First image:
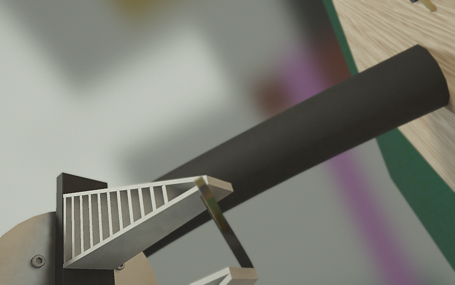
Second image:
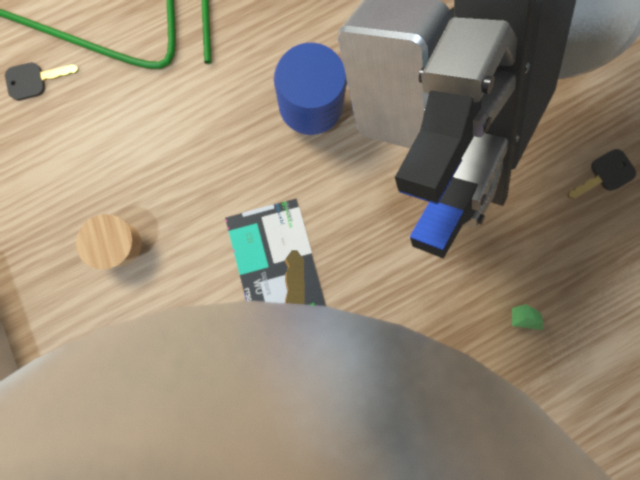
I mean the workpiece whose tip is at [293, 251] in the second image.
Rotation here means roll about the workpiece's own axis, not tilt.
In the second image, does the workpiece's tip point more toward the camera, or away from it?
away
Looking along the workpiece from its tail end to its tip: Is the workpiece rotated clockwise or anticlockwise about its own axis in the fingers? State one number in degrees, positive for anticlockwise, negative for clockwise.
-16
